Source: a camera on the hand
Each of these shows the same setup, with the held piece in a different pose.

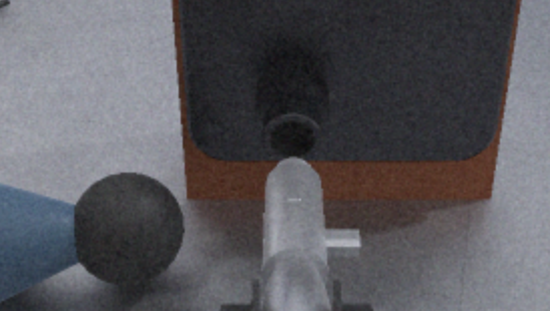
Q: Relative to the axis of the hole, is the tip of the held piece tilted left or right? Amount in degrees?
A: 0°
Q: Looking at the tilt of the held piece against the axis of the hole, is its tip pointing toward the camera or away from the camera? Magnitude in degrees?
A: away, 7°

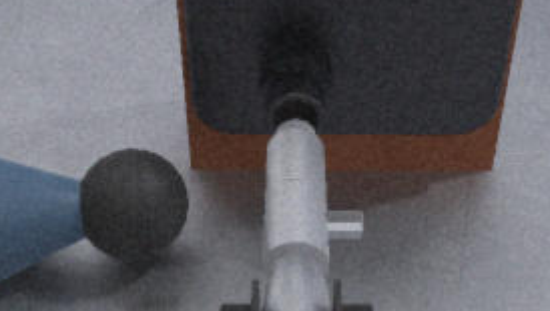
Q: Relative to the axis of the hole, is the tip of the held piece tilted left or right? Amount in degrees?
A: 0°
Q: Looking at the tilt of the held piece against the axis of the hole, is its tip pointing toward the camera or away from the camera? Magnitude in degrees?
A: 0°

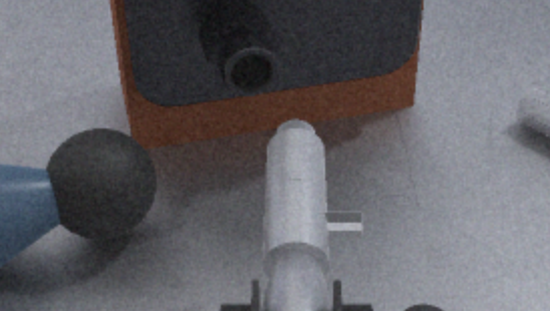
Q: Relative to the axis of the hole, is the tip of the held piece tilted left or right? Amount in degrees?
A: right, 15°

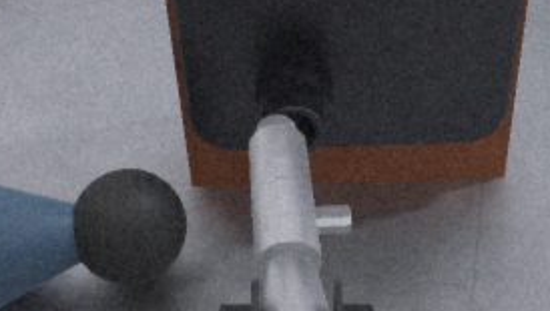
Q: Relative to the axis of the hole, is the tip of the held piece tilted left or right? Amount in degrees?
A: left, 4°
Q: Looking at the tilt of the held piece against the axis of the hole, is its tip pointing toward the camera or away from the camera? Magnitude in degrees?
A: toward, 2°

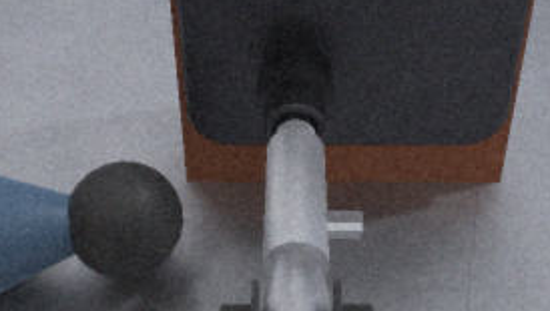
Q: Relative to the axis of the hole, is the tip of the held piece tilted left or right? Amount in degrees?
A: 0°
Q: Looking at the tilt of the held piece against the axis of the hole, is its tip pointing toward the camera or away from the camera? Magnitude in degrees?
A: 0°

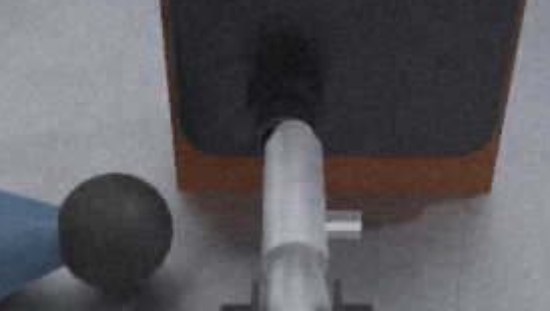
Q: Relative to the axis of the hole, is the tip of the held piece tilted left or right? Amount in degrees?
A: left, 1°
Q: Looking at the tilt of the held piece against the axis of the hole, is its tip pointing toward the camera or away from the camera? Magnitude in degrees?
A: 0°
